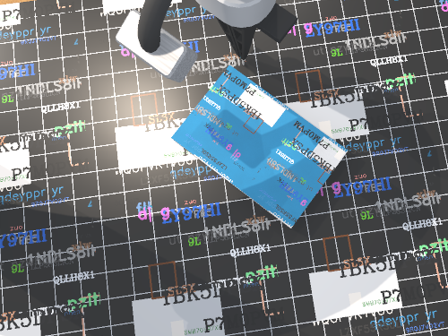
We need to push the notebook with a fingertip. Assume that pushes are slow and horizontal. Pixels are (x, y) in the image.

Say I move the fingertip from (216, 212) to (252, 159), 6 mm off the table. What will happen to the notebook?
It slides along with almost no turn.
